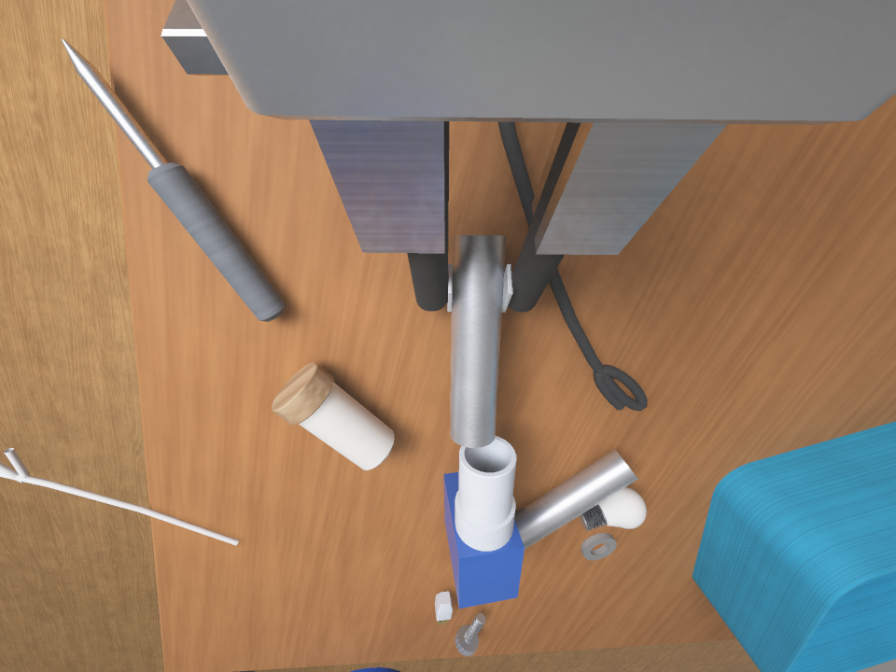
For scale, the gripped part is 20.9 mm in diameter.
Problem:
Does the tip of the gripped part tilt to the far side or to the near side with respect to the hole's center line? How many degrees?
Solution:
11° to the near side

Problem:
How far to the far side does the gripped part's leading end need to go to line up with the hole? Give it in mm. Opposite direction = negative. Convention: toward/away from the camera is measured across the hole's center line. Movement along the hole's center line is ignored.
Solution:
-3

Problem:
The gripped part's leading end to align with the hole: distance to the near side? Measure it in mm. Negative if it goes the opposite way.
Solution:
3

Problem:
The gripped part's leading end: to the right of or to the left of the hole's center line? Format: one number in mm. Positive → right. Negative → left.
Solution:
-7

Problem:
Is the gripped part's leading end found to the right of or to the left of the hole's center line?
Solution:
Left

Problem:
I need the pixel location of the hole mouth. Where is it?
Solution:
(487, 454)

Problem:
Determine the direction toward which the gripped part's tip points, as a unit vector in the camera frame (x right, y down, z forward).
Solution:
[-0.01, 0.96, 0.29]

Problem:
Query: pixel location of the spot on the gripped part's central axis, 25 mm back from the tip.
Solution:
(474, 385)

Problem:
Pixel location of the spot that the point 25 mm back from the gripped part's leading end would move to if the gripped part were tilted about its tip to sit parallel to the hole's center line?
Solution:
(473, 390)

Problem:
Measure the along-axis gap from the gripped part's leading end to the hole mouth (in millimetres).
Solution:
8

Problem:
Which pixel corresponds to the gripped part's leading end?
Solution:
(472, 434)

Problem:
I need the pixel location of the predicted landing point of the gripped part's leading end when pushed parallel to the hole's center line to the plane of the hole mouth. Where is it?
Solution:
(472, 447)

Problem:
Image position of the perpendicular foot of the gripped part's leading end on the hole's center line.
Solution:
(488, 440)
